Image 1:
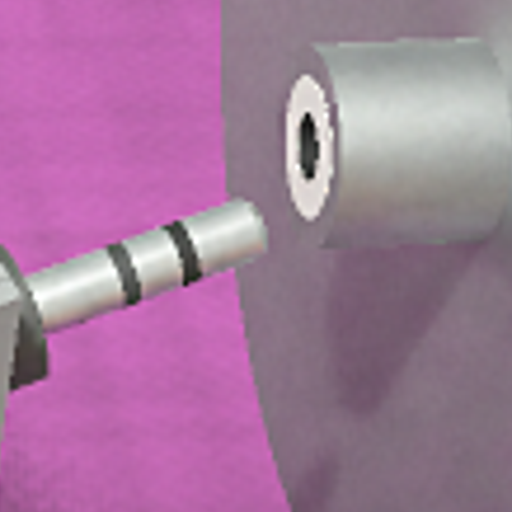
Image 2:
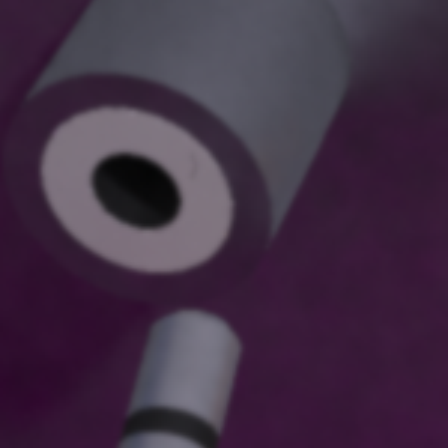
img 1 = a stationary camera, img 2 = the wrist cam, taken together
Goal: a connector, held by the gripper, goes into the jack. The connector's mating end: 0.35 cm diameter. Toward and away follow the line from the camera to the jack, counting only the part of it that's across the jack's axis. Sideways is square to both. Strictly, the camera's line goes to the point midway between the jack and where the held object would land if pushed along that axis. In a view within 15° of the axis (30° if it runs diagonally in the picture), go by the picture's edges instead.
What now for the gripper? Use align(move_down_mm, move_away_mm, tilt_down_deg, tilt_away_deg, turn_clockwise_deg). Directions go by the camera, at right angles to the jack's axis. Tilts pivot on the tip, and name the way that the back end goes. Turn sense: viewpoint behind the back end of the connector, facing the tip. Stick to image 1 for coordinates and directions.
align(-4.2, 2.3, -17, -1, 0)
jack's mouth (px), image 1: (308, 147)
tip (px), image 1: (258, 225)
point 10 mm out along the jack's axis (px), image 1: (134, 155)
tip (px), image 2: (198, 328)
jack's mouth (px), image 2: (136, 191)
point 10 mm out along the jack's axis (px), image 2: (28, 377)
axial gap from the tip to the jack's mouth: 3.8 mm
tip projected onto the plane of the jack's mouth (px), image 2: (232, 260)
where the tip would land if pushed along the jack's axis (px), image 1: (323, 222)
